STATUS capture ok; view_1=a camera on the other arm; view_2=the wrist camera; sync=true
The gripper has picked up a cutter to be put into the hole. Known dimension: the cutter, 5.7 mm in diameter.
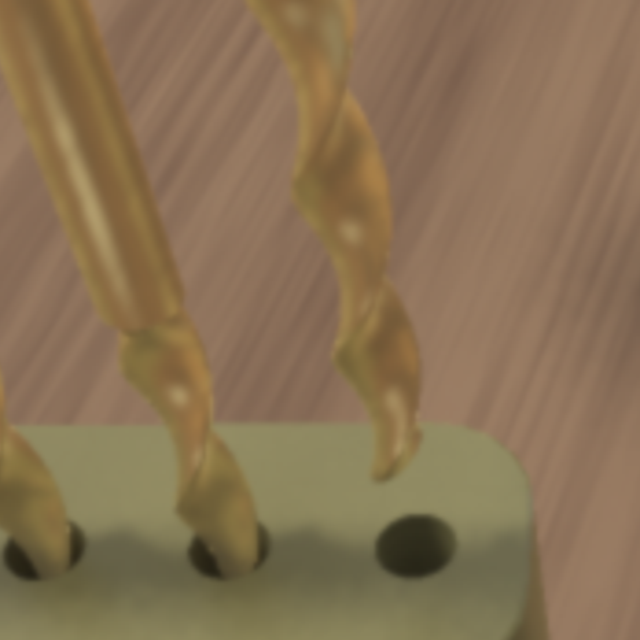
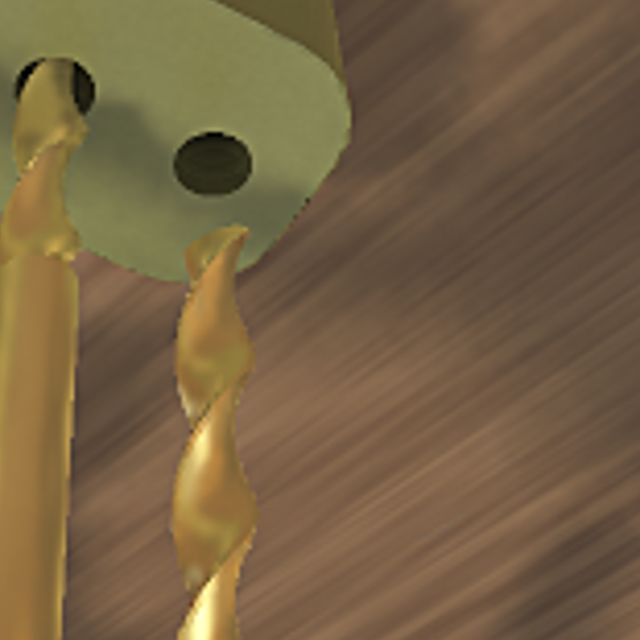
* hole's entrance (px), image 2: [213, 164]
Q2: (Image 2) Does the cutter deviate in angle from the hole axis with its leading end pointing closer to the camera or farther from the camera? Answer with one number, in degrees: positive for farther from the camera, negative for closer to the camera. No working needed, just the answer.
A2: -5
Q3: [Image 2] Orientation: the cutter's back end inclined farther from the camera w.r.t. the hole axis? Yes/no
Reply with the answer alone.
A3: yes
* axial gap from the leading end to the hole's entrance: 10.3 mm
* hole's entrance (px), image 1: [415, 545]
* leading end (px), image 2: [216, 244]
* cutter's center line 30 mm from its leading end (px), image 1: [323, 114]
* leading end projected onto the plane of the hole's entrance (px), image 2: [213, 166]
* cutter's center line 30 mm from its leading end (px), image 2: [215, 564]
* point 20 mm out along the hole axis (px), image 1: [373, 350]
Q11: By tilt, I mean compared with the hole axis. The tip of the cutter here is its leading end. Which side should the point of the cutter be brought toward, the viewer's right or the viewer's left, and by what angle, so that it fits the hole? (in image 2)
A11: The viewer's left, 2°
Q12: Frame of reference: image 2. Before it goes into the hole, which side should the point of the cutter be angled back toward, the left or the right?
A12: It should be angled back toward the left.
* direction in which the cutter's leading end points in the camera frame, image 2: [0.01, -0.83, 0.56]
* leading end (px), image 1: [396, 453]
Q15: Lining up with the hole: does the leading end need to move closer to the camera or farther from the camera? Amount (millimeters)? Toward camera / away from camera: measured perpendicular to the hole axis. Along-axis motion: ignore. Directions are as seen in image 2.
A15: closer, 0.2 mm
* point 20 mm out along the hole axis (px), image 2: [219, 324]
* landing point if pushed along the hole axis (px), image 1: [416, 547]
